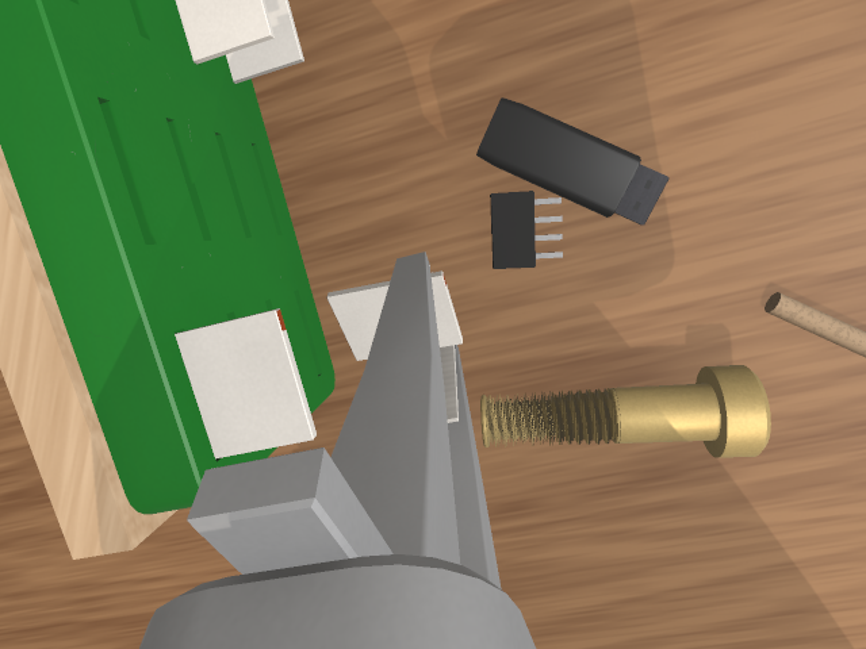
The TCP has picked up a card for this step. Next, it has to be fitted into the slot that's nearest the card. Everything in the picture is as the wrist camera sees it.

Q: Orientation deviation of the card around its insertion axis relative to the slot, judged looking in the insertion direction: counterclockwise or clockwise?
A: counterclockwise

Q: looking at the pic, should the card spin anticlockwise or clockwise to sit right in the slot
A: clockwise

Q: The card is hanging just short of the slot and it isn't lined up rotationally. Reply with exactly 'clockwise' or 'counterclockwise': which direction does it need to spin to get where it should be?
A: clockwise

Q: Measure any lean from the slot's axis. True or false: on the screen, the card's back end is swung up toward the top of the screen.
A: False

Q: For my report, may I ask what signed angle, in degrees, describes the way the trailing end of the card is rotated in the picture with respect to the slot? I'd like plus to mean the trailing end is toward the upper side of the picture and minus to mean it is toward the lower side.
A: -3°

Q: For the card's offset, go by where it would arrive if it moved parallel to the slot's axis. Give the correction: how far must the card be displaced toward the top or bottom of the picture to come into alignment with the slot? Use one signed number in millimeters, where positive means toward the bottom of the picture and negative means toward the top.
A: -0.8 mm
